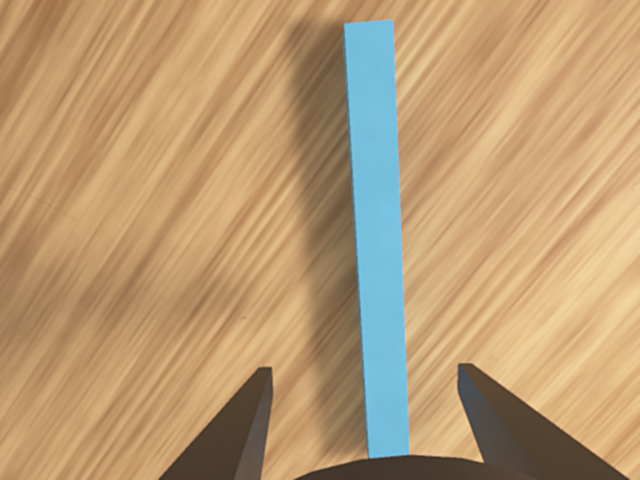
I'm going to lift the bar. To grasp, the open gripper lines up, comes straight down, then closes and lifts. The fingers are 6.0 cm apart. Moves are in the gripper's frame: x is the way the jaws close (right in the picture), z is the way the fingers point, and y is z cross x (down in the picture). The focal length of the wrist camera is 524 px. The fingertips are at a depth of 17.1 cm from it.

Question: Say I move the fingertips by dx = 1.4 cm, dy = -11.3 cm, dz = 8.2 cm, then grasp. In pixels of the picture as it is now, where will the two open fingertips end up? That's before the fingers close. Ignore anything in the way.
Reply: [312, 47] and [452, 42]

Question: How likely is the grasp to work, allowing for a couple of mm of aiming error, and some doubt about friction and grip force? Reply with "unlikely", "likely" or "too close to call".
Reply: likely
